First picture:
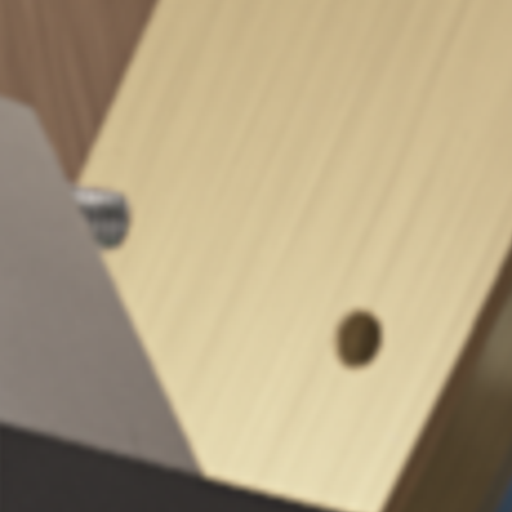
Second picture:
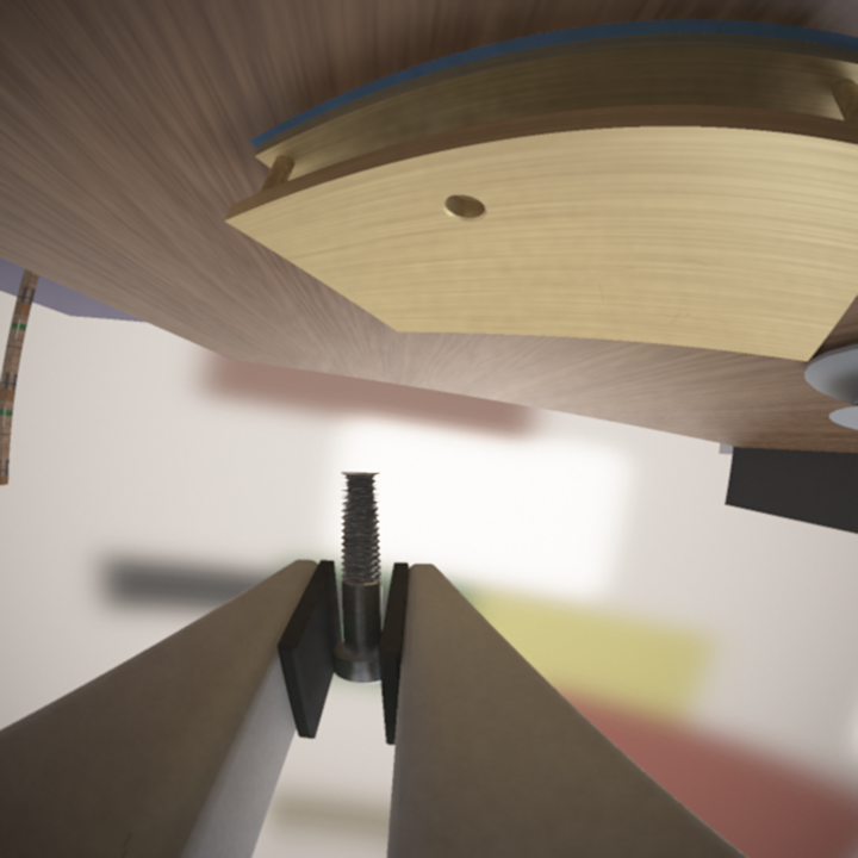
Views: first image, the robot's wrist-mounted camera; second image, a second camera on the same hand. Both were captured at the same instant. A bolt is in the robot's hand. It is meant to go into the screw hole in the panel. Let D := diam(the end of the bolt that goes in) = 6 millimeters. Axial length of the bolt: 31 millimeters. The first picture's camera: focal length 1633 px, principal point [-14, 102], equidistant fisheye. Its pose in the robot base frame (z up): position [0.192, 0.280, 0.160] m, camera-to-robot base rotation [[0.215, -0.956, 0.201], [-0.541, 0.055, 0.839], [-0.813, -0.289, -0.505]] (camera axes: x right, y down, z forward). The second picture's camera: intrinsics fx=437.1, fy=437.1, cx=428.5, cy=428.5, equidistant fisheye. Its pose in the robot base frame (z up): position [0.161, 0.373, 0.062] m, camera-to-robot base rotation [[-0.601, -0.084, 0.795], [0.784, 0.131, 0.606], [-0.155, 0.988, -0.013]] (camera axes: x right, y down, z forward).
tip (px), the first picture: [115, 221]
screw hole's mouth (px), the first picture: [357, 338]
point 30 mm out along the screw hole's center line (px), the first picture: [180, 292]
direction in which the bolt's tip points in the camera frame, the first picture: [0.87, 0.12, 0.47]
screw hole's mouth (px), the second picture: [464, 208]
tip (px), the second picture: [360, 471]
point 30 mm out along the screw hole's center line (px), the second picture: [425, 380]
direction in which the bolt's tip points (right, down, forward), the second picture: [0.00, -0.99, 0.10]
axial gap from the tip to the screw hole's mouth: 44.7 mm
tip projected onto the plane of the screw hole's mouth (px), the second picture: [426, 204]
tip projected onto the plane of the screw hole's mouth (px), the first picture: [394, 302]

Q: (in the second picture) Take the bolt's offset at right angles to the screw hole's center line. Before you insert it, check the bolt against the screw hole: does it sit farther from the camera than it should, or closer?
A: Farther

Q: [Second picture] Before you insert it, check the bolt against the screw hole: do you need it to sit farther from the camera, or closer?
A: Closer

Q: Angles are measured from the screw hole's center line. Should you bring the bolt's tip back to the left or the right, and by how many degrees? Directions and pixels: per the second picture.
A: The right, 12.0°

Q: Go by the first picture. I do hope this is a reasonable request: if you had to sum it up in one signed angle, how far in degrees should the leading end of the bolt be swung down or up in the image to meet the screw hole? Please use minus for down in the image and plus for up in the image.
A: -8.5°

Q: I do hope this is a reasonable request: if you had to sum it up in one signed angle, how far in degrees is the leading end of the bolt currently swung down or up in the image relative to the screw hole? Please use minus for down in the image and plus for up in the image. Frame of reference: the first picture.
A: +8.5°
